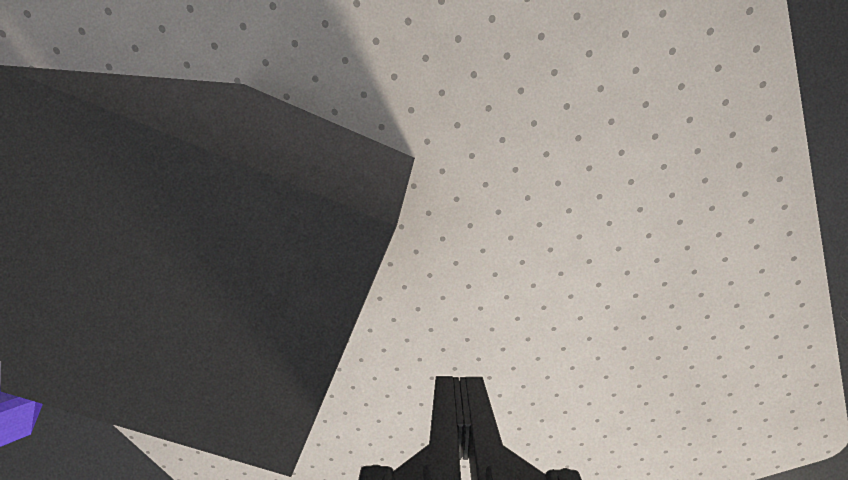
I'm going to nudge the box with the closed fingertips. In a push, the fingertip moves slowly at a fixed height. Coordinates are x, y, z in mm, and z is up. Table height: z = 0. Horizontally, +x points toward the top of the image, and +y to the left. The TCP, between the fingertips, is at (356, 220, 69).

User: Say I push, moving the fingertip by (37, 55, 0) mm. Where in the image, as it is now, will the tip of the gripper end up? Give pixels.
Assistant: (273, 293)

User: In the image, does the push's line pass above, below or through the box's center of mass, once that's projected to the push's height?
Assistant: Through it

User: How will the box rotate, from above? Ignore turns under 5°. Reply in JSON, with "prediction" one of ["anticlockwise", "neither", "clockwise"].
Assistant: {"prediction": "neither"}

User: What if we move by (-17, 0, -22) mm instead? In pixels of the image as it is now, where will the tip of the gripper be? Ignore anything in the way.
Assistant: (453, 383)

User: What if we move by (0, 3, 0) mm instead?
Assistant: (450, 392)

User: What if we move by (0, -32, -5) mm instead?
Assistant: (550, 382)
